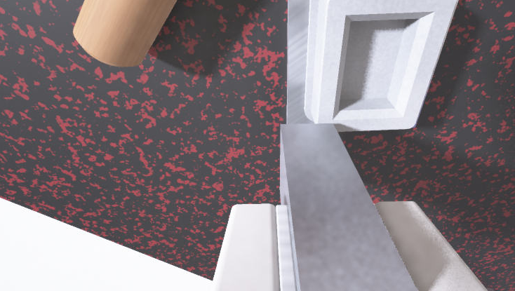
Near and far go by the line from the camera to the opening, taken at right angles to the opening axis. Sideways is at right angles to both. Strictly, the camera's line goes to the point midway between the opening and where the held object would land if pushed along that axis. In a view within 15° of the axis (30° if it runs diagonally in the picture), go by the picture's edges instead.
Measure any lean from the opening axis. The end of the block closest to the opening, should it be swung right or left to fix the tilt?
It should be swung right.

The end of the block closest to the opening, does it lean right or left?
It leans left.

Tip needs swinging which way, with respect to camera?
Toward the camera.

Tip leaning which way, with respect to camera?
Away from the camera.

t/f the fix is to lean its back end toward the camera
false

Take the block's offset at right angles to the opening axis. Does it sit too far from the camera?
Yes.

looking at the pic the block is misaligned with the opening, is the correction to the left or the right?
to the right
